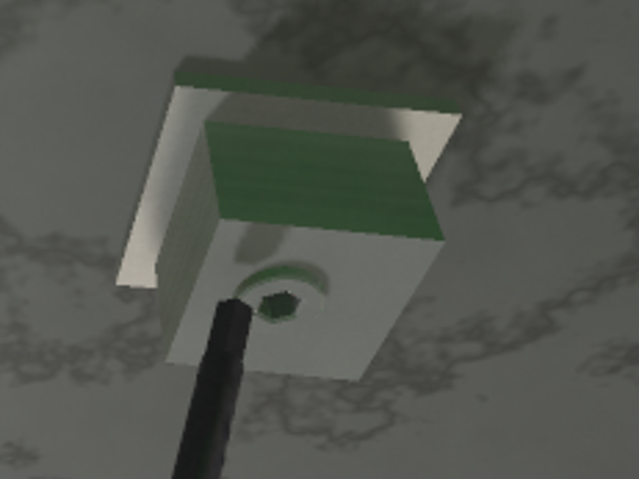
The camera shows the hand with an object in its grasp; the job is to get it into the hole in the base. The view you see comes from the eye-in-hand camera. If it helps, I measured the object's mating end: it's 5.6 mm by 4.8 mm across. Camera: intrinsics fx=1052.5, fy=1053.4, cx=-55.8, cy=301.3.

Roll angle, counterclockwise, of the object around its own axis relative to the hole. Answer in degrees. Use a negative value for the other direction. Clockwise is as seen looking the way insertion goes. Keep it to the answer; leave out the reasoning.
10
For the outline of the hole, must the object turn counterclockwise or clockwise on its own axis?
clockwise
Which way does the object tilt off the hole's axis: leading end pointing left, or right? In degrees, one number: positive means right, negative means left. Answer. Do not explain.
16
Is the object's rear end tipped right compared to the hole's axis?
no
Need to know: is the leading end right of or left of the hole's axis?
left
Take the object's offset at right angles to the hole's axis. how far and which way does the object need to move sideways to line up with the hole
6 mm right
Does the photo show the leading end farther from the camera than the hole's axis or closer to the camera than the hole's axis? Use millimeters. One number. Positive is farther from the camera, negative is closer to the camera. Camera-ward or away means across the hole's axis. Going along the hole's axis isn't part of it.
-6
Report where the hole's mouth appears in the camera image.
(279, 307)
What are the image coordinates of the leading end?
(234, 309)
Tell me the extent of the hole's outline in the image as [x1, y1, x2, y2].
[258, 294, 300, 321]
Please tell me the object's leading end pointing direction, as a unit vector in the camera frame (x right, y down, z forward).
[0.34, -0.71, 0.62]
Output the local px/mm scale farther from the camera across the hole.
4.6
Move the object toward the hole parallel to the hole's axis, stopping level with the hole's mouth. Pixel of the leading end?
(230, 287)
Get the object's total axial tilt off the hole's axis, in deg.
16
